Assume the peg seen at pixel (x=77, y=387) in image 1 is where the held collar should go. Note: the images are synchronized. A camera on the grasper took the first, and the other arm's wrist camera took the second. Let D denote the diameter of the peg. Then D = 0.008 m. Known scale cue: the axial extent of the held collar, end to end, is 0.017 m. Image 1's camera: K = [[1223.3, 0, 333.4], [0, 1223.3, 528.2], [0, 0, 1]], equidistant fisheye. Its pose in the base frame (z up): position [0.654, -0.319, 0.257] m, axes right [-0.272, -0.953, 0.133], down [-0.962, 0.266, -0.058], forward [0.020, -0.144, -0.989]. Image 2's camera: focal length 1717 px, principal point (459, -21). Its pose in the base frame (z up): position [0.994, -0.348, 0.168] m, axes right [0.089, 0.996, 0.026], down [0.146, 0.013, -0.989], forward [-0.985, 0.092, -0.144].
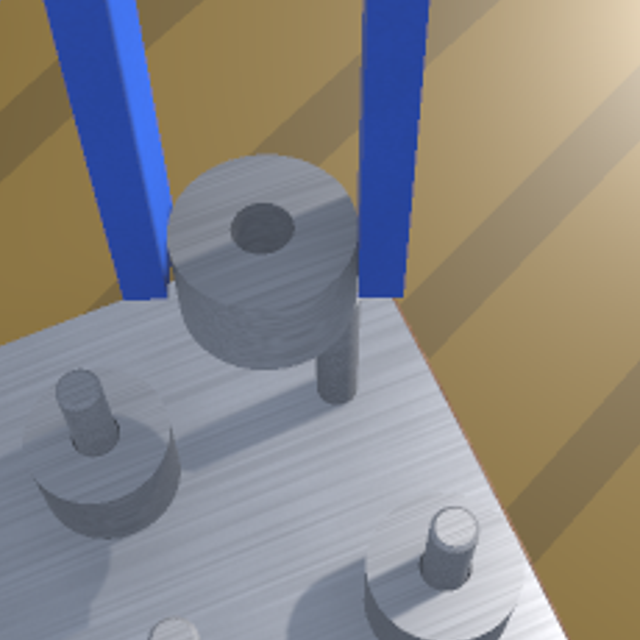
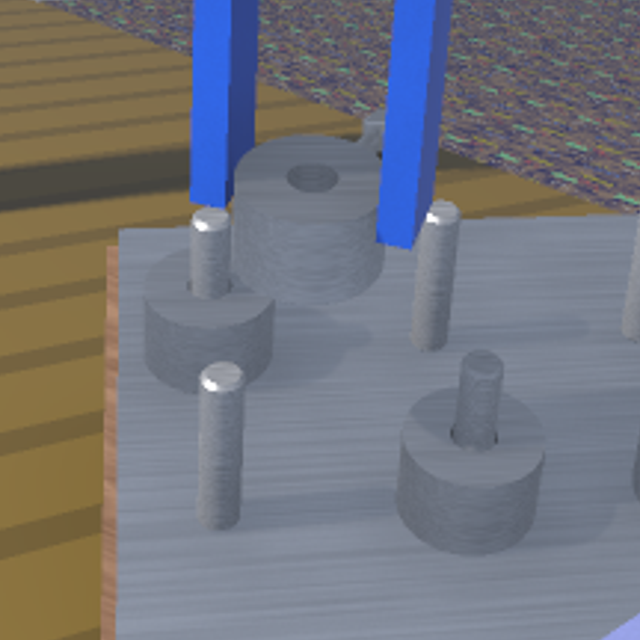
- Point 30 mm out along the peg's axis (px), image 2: (499, 229)
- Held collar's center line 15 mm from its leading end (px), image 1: (263, 238)
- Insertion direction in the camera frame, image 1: [0.00, 0.37, 0.93]
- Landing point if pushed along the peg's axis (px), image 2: (303, 341)
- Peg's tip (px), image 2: (483, 361)
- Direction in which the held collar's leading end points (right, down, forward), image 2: [-0.09, 0.88, 0.47]
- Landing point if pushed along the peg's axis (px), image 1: (273, 356)
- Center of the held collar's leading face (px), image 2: (308, 258)
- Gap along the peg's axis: 19.2 mm
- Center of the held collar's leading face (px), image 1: (267, 294)
